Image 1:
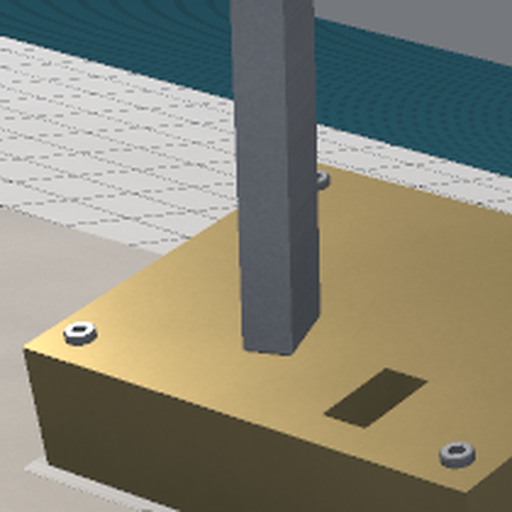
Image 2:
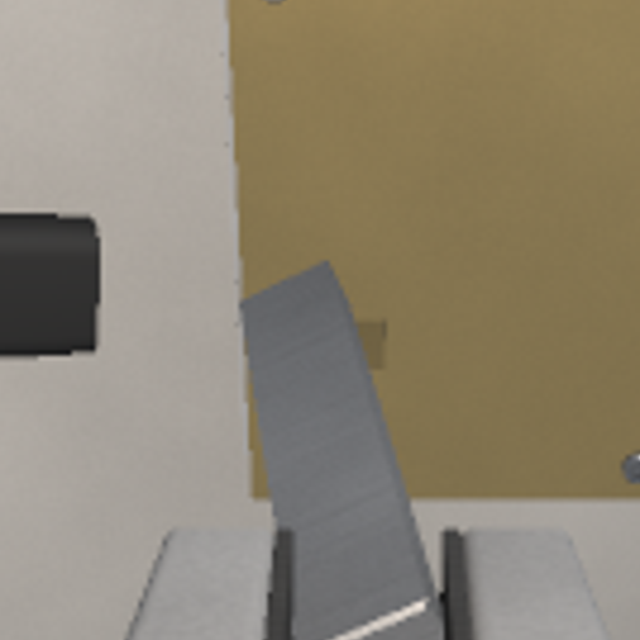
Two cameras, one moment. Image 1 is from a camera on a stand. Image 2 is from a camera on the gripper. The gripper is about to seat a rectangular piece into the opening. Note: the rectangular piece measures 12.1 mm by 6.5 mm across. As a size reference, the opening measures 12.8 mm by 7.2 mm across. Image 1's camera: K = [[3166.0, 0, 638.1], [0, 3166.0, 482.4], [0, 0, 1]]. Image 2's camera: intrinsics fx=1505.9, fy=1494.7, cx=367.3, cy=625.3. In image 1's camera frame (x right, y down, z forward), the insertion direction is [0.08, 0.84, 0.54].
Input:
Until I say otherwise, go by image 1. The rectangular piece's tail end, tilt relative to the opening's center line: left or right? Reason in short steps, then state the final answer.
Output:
Tip at [282, 335]
30 mm back along its center line: [275, 110]
If it were straight, that would be at [246, 120]
The difference has a component of 30.1 px right
At about 8.34 px/mm, that's 30.1 / 8.34 = 3.6 mm
Its tail end leans asin(3.6 / 30) = 7° that way, so its tip points left
Answer: right
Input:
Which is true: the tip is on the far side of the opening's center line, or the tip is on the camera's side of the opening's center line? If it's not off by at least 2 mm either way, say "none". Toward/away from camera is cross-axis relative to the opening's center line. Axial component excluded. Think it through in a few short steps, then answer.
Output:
Image 1: tip at [282, 335], opening at [375, 397]
Image 2: tip at [294, 300], opening at [335, 344]
Let g be the gap along the axis, d the offset away from image 1's camera, and s the offset to the right in image 1
s ≈ -10.4 mm
In image 1 it looks 9.4 mm out along the axis: 0.86 g + 0.51 d + 0.01 s = 9.4
In image 2 it looks -5.1 mm out along the axis: 0.4 g - 0.67 d + 0.62 s = -5.1
Solving: g = 9.0 mm, d = 3.4 mm
Answer: far side
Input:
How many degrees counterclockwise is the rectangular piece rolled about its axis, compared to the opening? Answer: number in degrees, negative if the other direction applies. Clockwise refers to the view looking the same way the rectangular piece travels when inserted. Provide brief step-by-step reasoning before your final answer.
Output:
Across its tip, its midline runs from [261, 333] to [302, 338]
Matched to the opening, that would run from [265, 330] to [298, 341]
So it's rolled about 24° counterclockwise
Answer: 24
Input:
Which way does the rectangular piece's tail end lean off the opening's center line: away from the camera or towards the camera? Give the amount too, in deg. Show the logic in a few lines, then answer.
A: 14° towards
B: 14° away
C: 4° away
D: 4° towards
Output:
If it were straight, the rectangular piece would be seen about 61° from end-on
It's seen about 65° from end-on
Its tail end leans 65 - 61 = 4° away from the camera, so its tip points towards the camera
Answer: C
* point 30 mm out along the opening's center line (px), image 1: [344, 186]
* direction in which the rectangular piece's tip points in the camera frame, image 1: [-0.03, 0.89, 0.46]
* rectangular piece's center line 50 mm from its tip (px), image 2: [343, 513]
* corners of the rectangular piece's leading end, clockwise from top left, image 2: [244, 301], [325, 263], [343, 299], [263, 337]
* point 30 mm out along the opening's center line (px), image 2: [330, 449]
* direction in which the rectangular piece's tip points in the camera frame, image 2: [-0.14, -0.59, 0.80]
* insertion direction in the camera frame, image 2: [0.00, -0.56, 0.83]
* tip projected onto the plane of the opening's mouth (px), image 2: [296, 274]
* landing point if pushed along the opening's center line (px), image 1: [292, 396]
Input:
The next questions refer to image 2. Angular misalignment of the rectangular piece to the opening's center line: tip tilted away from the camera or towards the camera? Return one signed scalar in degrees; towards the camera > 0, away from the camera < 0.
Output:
1
